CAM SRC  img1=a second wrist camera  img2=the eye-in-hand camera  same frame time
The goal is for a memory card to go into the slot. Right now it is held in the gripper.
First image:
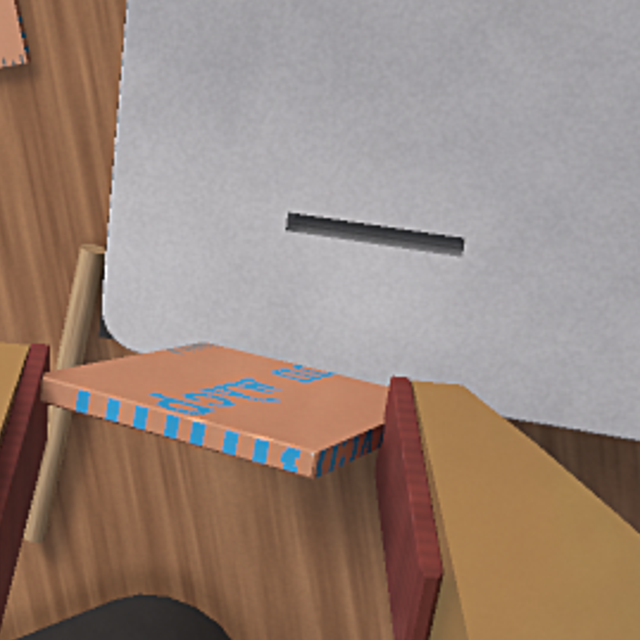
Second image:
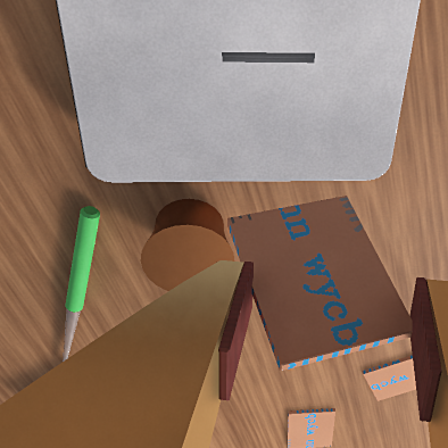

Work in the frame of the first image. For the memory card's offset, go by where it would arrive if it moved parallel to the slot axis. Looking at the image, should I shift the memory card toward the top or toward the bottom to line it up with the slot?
Shift it toward the bottom of the image.
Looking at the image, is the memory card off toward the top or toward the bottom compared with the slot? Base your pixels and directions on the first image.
It's off toward the top of the image.
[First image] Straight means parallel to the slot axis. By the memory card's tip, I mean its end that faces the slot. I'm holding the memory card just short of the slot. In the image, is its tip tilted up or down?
Down
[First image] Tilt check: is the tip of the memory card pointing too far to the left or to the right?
right
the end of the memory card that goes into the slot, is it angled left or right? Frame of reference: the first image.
right
